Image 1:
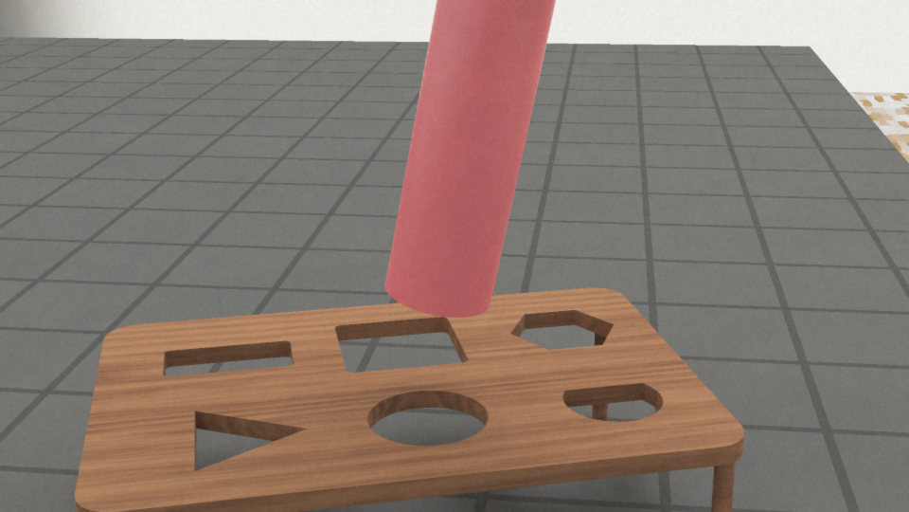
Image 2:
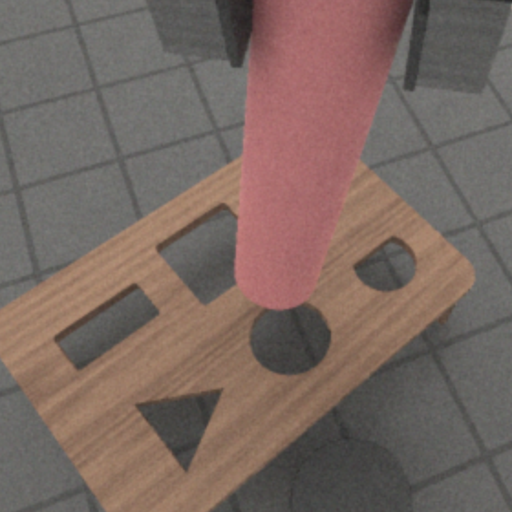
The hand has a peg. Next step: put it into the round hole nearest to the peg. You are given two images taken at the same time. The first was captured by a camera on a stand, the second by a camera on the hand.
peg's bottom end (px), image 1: (437, 293)
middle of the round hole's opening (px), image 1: (427, 416)
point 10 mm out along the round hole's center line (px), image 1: (427, 380)
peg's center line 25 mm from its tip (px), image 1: (456, 201)
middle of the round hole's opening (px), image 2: (290, 336)
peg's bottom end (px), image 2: (276, 273)
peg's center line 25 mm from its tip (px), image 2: (285, 227)
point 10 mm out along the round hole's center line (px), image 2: (288, 326)
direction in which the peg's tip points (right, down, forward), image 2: [-0.22, 0.42, 0.88]
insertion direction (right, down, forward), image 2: [-0.04, 0.37, 0.93]
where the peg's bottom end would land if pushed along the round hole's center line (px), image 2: (282, 309)
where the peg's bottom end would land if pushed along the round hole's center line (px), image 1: (439, 397)
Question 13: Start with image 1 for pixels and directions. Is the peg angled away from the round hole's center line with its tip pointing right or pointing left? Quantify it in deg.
11° left
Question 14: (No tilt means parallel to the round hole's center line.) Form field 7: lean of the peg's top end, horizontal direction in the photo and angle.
Right, 11°
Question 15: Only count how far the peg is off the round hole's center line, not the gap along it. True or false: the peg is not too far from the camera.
False
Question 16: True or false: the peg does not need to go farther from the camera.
True
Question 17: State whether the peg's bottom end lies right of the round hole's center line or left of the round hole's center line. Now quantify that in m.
0.0030 m right
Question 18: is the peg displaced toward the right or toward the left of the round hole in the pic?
toward the right
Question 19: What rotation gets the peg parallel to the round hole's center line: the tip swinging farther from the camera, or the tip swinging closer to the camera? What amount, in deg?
2° closer
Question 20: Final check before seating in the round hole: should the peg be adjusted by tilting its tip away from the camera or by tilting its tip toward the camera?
It should be adjusted by tilting its tip 2° toward the camera.
